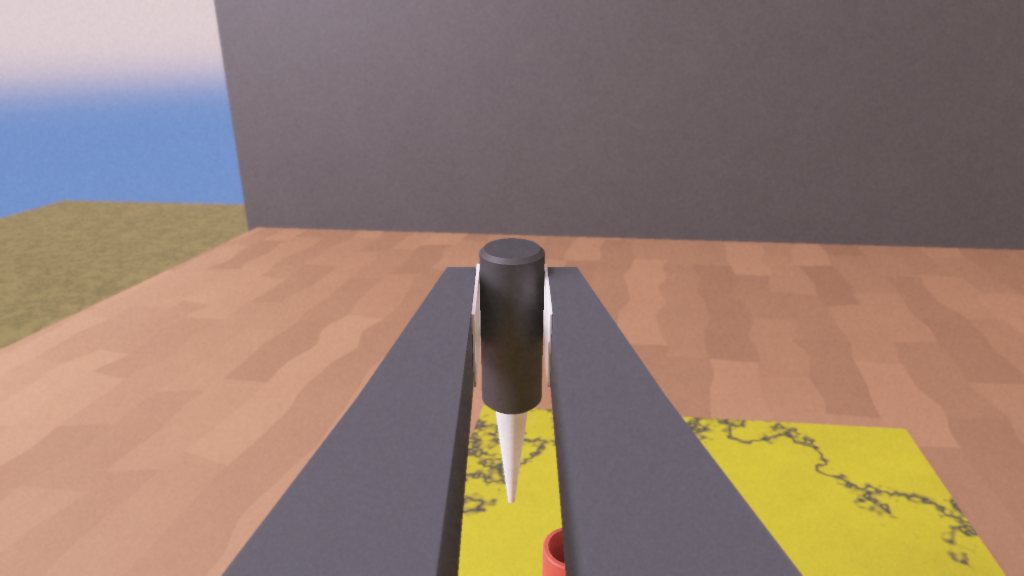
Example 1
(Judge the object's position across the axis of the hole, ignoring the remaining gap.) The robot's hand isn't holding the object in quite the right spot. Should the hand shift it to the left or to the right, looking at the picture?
It should shift it to the right.
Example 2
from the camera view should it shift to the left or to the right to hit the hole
to the right
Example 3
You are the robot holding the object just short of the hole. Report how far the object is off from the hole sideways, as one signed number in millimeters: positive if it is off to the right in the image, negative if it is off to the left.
-16 mm
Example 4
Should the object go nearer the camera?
Yes
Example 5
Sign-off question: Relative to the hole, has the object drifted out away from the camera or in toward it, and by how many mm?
Out away from the camera, 10 mm
